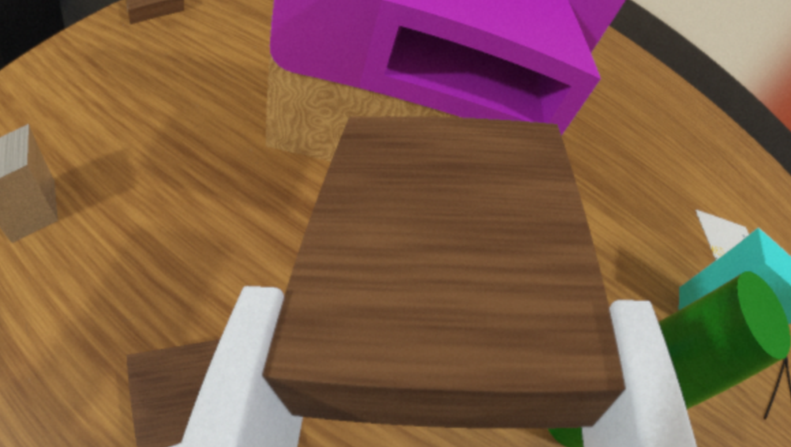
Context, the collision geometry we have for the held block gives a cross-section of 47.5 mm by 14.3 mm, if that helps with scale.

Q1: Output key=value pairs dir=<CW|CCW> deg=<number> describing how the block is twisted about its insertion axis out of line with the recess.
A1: dir=CCW deg=18
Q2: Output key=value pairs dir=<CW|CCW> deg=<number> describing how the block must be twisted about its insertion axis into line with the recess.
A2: dir=CW deg=18
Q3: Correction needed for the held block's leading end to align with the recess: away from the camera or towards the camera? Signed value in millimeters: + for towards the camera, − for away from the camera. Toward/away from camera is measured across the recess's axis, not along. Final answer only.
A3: 2.3
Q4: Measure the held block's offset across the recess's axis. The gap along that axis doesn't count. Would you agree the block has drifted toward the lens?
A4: No
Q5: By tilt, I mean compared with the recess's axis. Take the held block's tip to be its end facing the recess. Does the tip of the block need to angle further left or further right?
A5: Further right
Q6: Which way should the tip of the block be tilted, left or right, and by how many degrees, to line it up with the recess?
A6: Right, 2 degrees
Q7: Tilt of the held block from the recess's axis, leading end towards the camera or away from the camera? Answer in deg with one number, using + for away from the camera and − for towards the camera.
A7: 7
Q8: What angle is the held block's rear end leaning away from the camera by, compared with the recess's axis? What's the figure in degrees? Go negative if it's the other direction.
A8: -7
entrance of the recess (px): [478, 78]
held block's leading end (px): [452, 143]
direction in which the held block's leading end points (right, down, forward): [0.03, -0.77, 0.64]
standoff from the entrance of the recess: 26.8 mm
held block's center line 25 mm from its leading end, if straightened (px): [444, 225]
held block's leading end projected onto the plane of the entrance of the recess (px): [458, 83]
